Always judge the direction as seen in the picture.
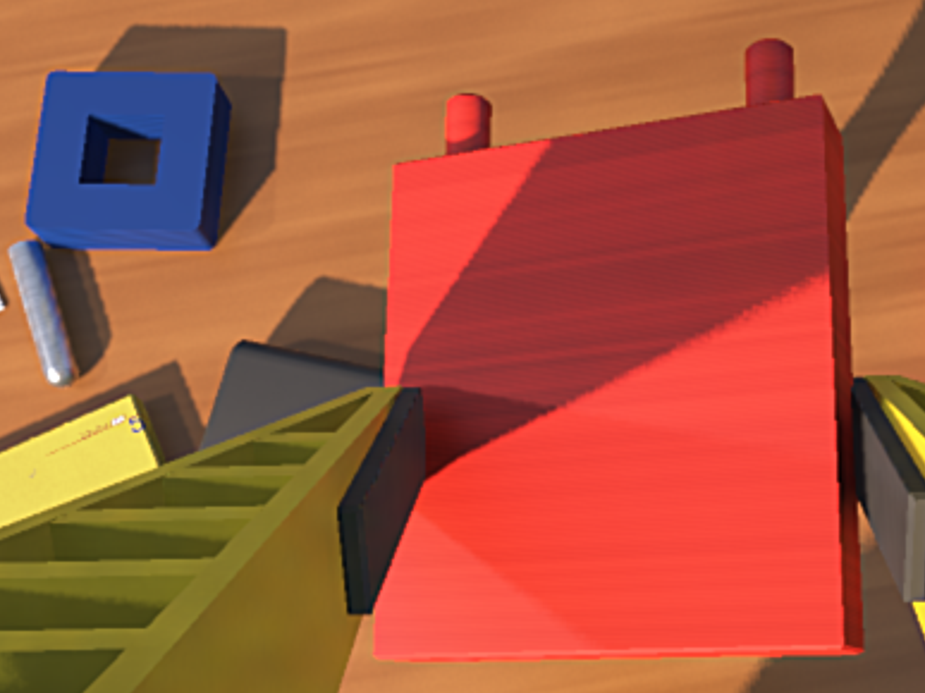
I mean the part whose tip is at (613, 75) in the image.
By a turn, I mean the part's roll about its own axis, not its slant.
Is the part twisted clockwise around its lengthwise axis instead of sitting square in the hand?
no
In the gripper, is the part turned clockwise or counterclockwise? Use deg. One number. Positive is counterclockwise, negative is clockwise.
20
